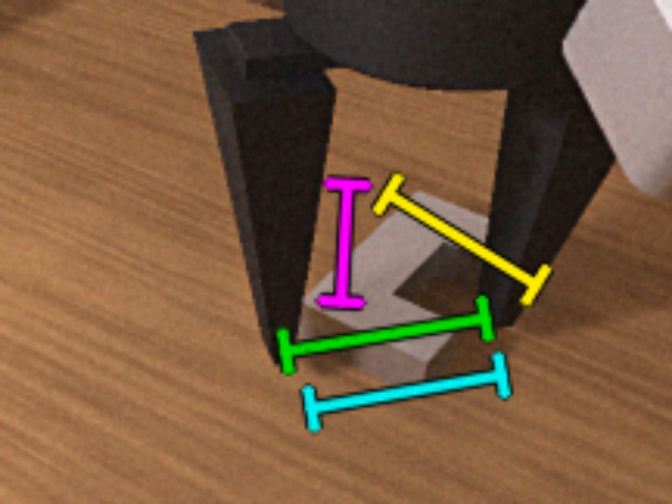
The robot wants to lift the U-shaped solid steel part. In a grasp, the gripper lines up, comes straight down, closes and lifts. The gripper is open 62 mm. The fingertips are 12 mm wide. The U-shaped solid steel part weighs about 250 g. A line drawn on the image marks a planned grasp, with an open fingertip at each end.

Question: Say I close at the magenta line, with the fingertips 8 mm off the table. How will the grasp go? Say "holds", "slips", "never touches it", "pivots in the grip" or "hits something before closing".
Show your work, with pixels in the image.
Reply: Open fingertips: (341, 301) and (347, 184)
Way in: a finger hits the U-shaped solid steel part at (359, 296).
Answer: hits something before closing
